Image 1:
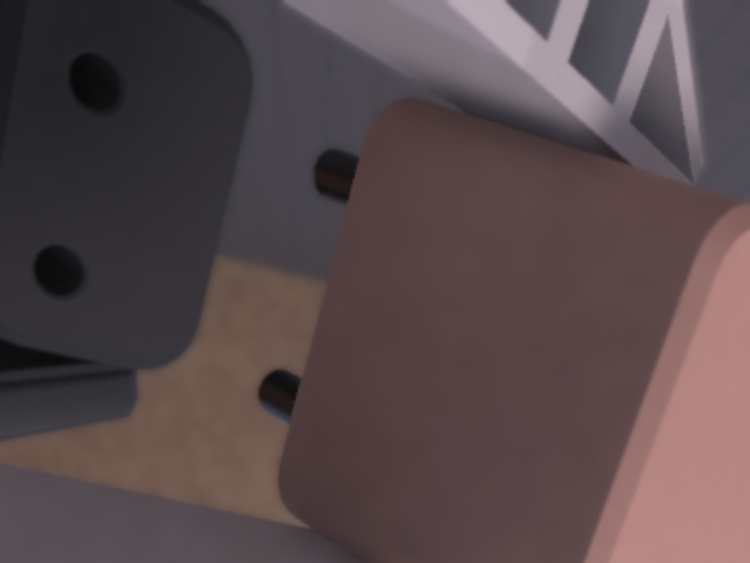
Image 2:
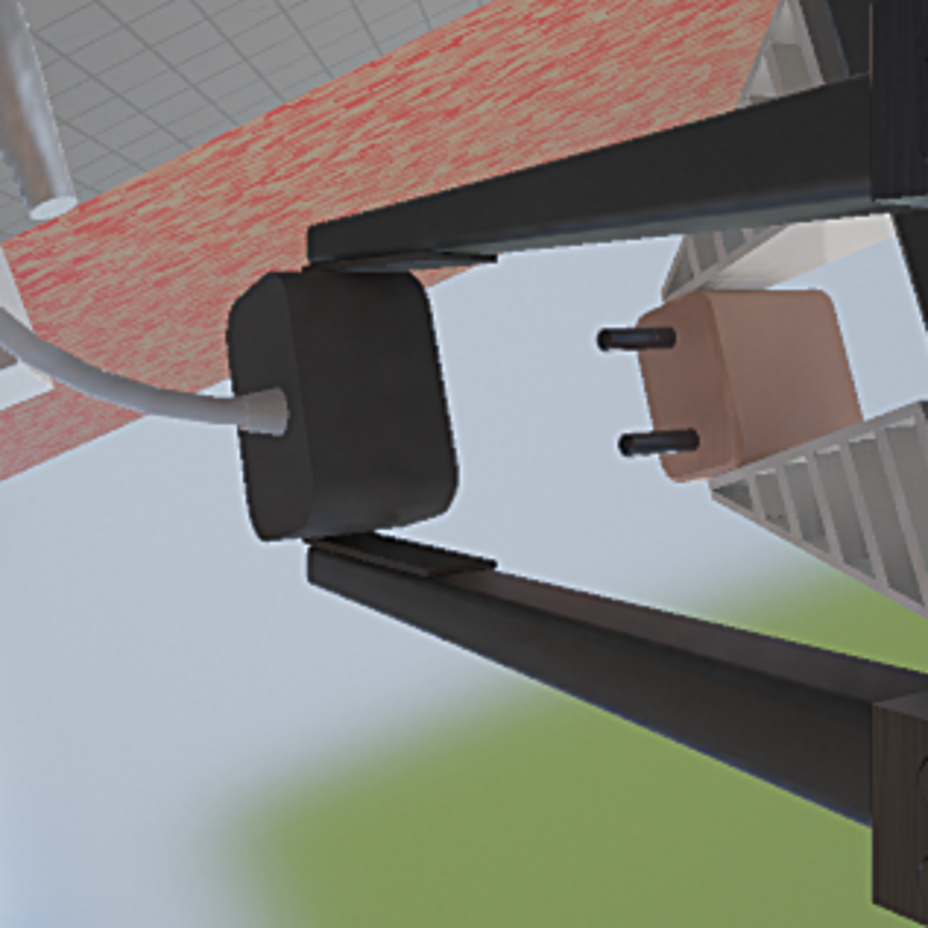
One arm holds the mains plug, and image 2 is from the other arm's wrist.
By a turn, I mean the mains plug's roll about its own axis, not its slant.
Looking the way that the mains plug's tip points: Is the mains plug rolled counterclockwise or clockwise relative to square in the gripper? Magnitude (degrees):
Counterclockwise, 2°
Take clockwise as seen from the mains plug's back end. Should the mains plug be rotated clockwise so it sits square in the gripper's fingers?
Yes
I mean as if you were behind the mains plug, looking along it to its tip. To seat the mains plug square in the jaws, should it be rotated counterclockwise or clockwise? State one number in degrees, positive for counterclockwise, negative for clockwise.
-2
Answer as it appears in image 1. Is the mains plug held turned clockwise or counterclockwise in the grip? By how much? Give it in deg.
Counterclockwise, 2°
